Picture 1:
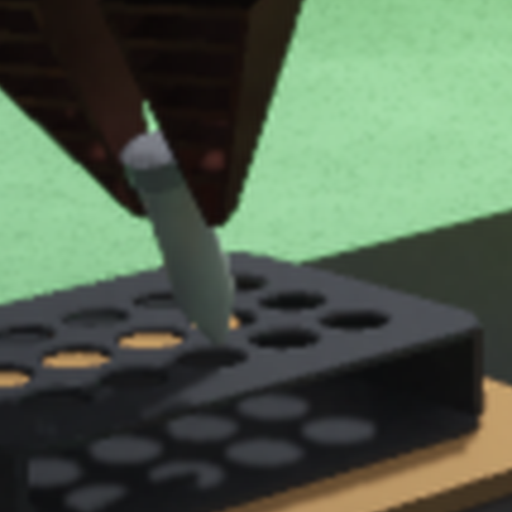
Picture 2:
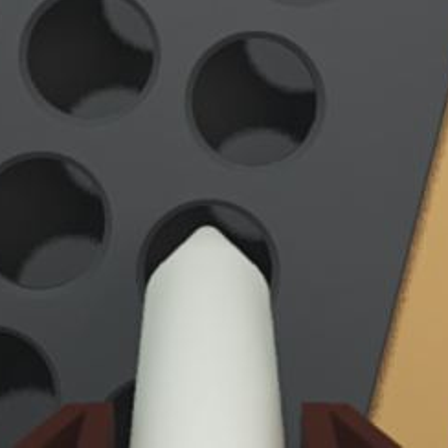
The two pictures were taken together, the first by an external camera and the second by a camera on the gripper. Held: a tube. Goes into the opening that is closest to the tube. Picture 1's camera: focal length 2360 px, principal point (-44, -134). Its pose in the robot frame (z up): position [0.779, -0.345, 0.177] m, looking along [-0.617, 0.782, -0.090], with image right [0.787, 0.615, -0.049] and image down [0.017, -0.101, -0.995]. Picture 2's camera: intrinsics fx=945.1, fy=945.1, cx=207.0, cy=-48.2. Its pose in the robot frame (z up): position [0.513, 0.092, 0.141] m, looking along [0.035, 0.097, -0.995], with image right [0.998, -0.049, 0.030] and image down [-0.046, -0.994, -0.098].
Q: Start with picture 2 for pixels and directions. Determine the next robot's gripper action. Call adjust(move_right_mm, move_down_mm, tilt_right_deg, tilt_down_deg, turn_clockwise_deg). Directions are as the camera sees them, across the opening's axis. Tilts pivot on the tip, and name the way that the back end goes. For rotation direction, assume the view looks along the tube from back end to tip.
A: adjust(0.2, 4.3, 2, -21, 0)

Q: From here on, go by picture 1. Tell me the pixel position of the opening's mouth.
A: (209, 356)

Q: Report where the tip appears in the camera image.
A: (220, 341)

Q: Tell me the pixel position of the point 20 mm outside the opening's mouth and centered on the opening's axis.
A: (205, 262)

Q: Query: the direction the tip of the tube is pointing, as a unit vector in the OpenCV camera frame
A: [0.30, 0.89, 0.34]

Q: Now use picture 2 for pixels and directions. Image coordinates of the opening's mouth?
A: (208, 272)

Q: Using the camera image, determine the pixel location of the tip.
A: (207, 238)

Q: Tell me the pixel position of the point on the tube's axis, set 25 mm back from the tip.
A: (207, 397)

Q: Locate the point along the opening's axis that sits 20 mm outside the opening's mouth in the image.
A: (214, 323)

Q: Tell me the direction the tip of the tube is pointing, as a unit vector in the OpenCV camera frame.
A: [0.00, -0.27, 0.96]

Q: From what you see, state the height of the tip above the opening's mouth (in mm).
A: 2 mm

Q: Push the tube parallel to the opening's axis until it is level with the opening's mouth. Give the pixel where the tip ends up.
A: (206, 235)

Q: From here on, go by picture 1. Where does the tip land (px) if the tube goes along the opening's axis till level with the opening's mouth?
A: (220, 351)

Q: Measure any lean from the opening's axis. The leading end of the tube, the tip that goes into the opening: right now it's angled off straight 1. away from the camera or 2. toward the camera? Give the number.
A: 1

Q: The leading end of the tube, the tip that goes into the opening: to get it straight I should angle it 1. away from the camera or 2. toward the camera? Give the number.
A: 2

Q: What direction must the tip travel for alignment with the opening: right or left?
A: Left

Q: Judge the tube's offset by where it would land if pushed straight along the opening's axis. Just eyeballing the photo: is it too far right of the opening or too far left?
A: It's too far right.
